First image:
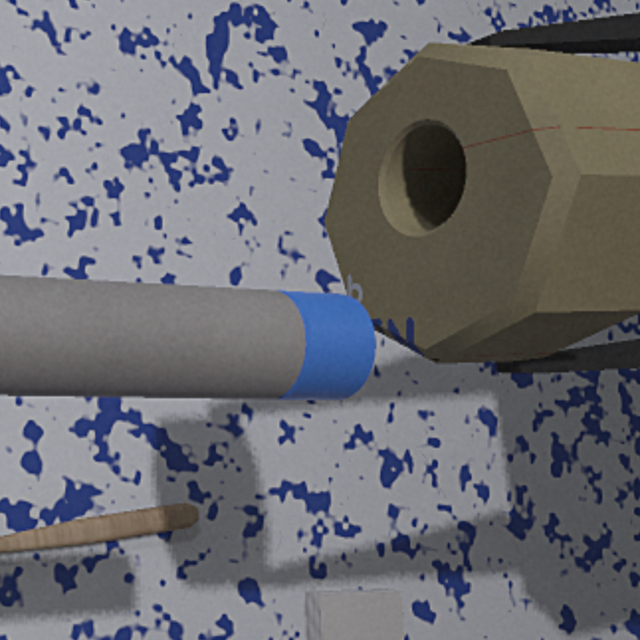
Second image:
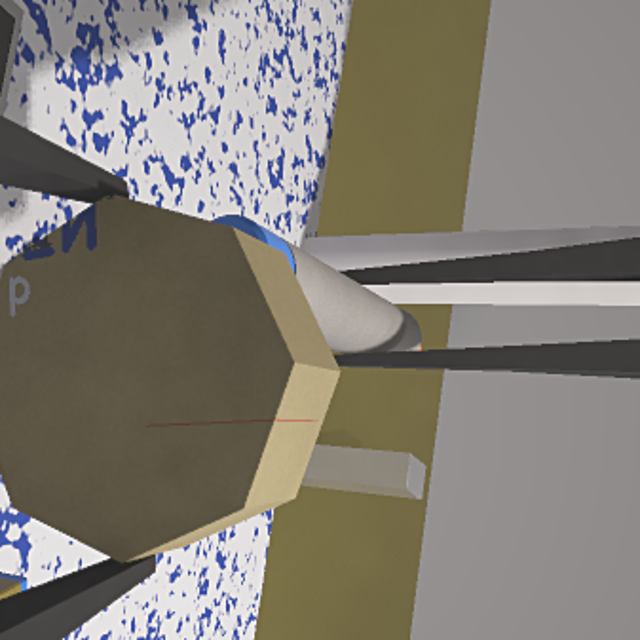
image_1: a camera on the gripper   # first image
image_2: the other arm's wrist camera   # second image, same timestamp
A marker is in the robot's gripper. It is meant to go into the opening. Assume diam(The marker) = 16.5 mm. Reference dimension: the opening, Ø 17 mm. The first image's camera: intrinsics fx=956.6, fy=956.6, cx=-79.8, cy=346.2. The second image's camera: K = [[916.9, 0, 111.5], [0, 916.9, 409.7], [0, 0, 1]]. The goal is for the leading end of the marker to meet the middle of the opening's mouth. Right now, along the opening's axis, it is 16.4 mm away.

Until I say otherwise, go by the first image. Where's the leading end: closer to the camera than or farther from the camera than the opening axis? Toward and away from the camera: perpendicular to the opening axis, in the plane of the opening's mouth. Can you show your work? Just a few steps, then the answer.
The first image: leading end at (340, 347), opening at (419, 178)
The second image: leading end at (223, 259), opening at (184, 408)
Let g be the gap along the axis, d the offset away from the first image's camera, and s the offset downward in the first image
s ≈ 26.4 mm
In the first image it looks 8.2 mm out along the axis: 0.74 g + 0.67 d - 0.07 s = 8.2
In the second image it looks 5.6 mm out along the axis: 0.43 g - 0.89 d - 0.16 s = 5.6
Solving: g = 16.4 mm, d = -3.1 mm
=> closer
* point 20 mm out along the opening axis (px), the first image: (312, 176)
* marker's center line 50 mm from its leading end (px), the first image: (45, 336)
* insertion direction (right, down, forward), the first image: [0.97, -0.03, 0.26]
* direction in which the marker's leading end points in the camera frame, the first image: [0.95, 0.03, 0.30]
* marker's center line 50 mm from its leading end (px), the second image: (322, 306)
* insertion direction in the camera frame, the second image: [-0.50, -0.02, -0.87]
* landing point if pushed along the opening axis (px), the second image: (183, 243)
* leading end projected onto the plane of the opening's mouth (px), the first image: (428, 344)
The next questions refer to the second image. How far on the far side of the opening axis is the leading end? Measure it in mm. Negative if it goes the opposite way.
7.0
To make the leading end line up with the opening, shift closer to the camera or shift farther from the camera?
closer
